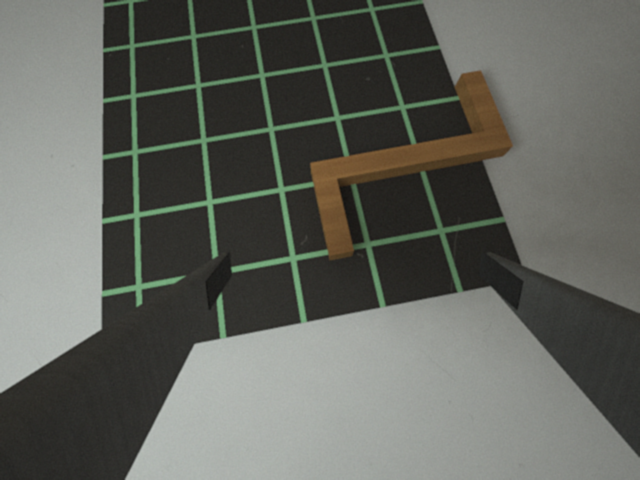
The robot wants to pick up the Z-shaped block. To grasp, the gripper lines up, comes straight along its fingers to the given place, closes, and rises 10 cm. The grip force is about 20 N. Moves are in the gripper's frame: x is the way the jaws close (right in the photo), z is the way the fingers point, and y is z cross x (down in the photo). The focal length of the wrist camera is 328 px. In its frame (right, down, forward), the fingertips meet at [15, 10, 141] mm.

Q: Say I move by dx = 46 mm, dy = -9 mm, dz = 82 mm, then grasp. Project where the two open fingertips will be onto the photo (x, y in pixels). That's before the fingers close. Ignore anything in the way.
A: [333, 203] and [496, 203]

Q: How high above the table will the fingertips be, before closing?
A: 7 mm

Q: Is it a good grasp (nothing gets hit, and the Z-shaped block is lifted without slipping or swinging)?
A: No

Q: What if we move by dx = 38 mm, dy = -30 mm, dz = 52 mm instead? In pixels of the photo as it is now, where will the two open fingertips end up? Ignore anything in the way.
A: [319, 177] and [514, 176]
